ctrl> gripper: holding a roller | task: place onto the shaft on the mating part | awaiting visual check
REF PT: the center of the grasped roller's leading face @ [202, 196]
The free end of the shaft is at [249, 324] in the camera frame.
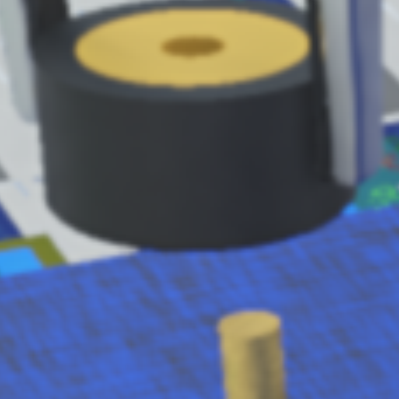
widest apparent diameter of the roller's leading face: 313 px
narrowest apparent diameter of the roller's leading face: 112 px
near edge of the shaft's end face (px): [251, 337]
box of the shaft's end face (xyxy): [219, 311, 280, 337]
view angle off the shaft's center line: 65 degrees
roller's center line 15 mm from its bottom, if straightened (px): [191, 83]
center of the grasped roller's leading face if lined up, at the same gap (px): [240, 213]
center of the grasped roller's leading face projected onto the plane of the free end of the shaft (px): [212, 306]
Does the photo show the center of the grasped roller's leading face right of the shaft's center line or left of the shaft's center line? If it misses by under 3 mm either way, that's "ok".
left
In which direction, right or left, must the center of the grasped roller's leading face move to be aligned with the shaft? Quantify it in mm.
right, 4.5 mm
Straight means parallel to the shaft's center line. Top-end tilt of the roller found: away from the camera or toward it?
The top end is tilted 2° away from the camera.
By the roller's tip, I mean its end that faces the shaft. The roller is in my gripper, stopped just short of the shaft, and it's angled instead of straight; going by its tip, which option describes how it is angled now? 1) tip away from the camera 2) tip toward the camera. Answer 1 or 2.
2
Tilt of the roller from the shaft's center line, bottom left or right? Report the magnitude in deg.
left, 2 degrees
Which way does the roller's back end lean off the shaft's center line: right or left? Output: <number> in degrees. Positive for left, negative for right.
-2
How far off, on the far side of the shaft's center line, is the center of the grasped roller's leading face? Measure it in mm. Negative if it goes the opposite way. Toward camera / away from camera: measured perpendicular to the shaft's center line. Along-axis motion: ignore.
6.1
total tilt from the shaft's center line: 2 degrees
